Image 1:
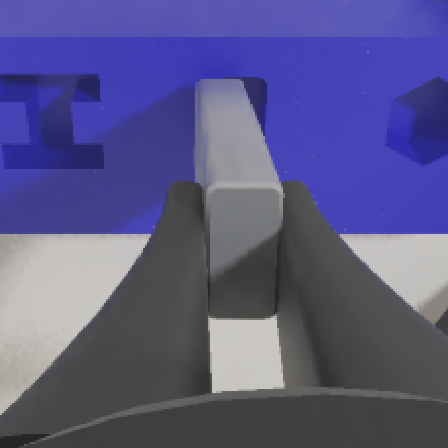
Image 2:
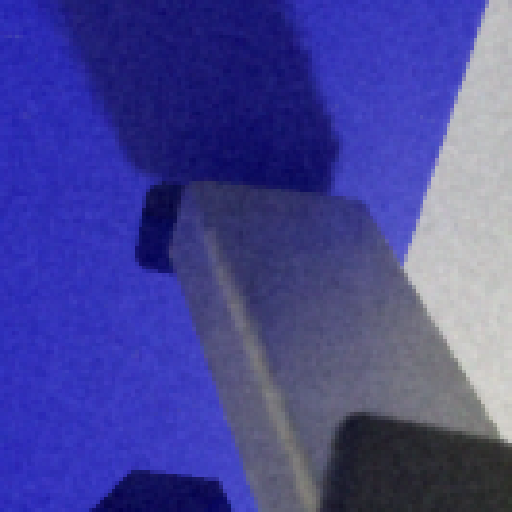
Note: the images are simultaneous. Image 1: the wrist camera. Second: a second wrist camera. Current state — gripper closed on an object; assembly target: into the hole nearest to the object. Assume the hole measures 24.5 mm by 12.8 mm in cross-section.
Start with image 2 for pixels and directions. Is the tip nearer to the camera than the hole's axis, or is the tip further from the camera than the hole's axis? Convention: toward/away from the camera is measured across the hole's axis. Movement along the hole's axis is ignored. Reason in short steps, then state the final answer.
Image 2: tip at [268, 230], hole at [234, 240]
Image 1: tip at [219, 126], hole at [240, 122]
Let g be the gap along the axis, d the offset away from image 2's camera, and s the offset to the right in image 2
s ≈ 4.4 mm
In image 2 it looks -0.7 mm out along the axis: 0.46 g + 0.89 d - 0.02 s = -0.7
In image 1 it looks -5.3 mm across the axis (right is positive): 0.98 d - 0.18 s = -5.3
Solving: g = 7.6 mm, d = -4.6 mm
Answer: nearer
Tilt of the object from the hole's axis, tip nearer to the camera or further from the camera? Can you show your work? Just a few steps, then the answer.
Tip at [268, 230]
30 mm back along its center line: [330, 364]
If it were straight, that would be at [291, 358]
The difference has a component of 14.1 px further from the camera
At about 7.9 px/mm, that's 14.1 / 7.9 = 1.8 mm
Its back end leans asin(1.8 / 30) = 3° that way, so its tip points nearer to the camera
Answer: nearer
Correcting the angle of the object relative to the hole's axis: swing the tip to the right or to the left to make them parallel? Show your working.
Tip at [268, 230]
30 mm back along its center line: [330, 364]
If it were straight, that would be at [291, 358]
The difference has a component of 37.7 px to the right
At about 9.35 px/mm, that's 37.7 / 9.35 = 4.0 mm
Its back end leans asin(4.0 / 30) = 8° that way, so its tip points to the left
Answer: right
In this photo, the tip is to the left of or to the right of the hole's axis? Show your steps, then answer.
Tip at [268, 230], hole at [234, 240]
Gap along the axis ≈ 7.5 mm
Pushed straight in, it lands at [263, 203]
Its miss has a component of 34.6 px to the right
Scale that way ≈ 7.79 px/mm
Offset = 34.6 / 7.79 = 4.4 mm
Answer: right
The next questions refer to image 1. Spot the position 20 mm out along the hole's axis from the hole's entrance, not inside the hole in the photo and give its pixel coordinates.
[246, 157]
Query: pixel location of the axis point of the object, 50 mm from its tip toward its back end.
[232, 199]
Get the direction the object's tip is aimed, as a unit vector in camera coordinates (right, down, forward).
[-0.01, -0.34, 0.94]
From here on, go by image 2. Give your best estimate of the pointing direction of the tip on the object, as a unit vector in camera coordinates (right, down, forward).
[-0.24, -0.60, 0.76]
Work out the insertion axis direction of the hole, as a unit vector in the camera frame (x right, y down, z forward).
[-0.10, -0.58, 0.81]
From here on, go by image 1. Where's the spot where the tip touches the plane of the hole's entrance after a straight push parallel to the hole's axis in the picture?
[217, 113]
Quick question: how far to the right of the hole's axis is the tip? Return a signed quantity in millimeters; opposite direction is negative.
-5.4
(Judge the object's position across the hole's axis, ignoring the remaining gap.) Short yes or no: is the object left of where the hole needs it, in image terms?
Yes
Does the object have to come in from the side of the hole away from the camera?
No
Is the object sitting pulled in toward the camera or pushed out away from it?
Pulled in toward the camera, 3.3 mm.
